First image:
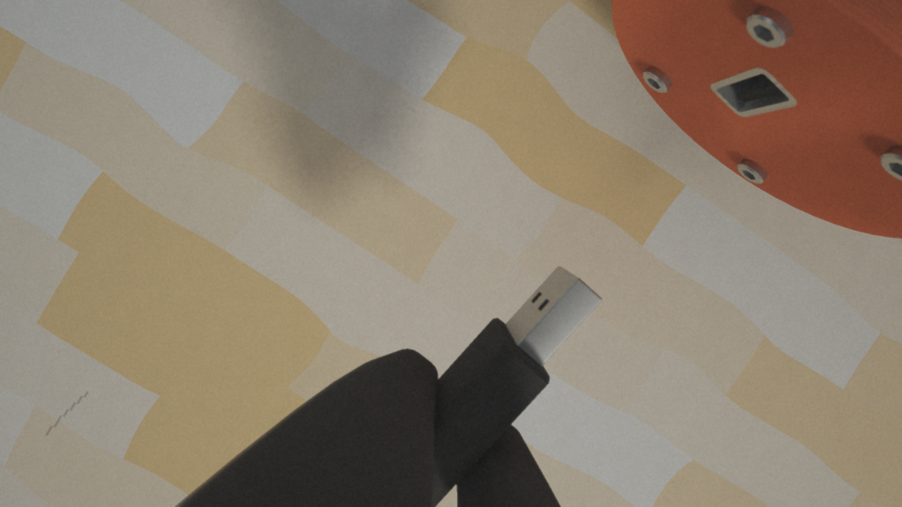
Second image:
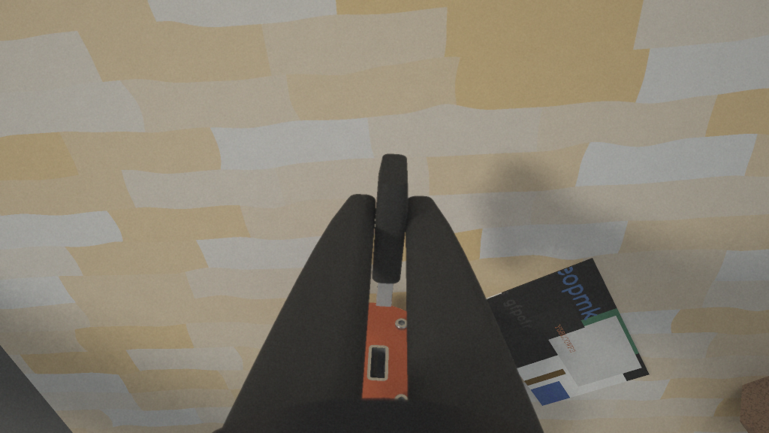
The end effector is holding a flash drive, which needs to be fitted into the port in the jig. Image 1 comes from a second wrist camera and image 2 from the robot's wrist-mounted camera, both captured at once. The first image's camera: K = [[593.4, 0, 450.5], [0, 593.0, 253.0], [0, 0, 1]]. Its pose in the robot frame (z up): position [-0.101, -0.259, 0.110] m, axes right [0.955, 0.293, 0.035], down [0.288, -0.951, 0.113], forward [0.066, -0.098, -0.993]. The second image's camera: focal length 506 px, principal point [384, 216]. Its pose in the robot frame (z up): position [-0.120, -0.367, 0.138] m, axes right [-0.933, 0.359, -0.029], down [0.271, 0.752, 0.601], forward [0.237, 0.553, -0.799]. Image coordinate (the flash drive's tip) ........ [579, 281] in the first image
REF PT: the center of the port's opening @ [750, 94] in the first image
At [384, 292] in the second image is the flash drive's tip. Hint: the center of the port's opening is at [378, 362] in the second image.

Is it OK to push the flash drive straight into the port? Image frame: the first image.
Yes. It's lined up and straight, so slide it straight in.
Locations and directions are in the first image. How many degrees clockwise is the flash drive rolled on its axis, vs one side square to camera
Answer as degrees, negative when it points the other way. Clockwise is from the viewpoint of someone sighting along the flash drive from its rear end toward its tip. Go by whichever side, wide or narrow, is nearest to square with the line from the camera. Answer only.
+17
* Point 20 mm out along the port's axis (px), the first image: [648, 205]
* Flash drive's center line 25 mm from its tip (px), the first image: [459, 413]
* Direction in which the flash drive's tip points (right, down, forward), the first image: [0.66, -0.75, -0.06]
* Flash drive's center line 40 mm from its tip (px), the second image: [393, 180]
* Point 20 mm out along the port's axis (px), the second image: [381, 323]
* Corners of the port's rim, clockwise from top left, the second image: [371, 347], [385, 348], [384, 378], [369, 377]
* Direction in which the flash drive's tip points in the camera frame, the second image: [-0.06, 0.80, 0.60]
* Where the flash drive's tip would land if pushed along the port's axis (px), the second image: [378, 362]
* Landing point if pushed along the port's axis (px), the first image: [750, 94]
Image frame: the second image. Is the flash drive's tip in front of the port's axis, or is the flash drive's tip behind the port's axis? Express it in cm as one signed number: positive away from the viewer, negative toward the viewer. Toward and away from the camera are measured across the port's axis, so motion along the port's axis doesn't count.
0.0
